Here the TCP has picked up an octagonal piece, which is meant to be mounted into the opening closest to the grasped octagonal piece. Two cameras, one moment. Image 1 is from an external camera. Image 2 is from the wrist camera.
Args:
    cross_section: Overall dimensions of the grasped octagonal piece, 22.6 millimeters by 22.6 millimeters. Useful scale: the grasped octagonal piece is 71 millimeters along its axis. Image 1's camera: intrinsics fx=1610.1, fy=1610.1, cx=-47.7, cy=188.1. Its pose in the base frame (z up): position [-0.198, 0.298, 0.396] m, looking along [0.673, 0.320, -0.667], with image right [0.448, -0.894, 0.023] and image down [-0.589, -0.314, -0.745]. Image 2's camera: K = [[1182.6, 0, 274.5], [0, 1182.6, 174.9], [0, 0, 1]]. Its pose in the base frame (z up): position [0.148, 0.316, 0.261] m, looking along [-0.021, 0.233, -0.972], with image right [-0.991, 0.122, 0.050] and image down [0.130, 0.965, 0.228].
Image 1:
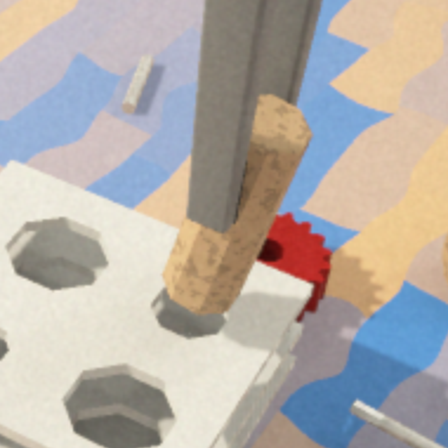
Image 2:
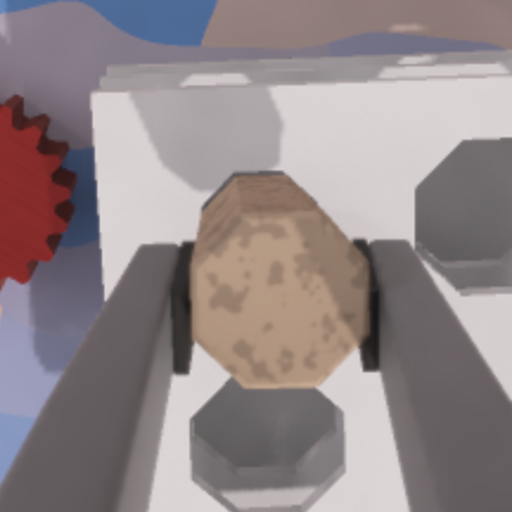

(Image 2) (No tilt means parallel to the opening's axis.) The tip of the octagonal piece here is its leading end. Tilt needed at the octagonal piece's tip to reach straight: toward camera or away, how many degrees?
Toward, 9.3°
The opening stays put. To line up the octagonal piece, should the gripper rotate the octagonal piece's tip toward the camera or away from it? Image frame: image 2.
Rotate the tip 9.3° toward the camera.
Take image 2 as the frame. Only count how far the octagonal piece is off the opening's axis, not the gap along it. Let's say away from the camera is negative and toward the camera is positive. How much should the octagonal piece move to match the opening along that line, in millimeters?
-1.8 mm
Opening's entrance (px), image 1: [190, 310]
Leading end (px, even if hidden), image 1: [200, 286]
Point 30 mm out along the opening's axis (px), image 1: [202, 239]
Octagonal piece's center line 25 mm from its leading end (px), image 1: [223, 232]
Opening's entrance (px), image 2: [260, 228]
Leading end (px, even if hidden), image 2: [262, 235]
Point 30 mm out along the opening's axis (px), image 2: [266, 275]
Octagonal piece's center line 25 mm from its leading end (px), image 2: [267, 253]
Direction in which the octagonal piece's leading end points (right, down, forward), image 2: [-0.04, -0.07, 1.00]
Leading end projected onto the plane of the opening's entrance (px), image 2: [260, 219]
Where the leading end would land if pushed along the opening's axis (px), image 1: [195, 312]
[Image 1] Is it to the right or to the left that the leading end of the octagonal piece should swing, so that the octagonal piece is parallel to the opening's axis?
Right
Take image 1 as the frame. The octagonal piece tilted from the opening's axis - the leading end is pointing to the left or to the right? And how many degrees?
8.9° left
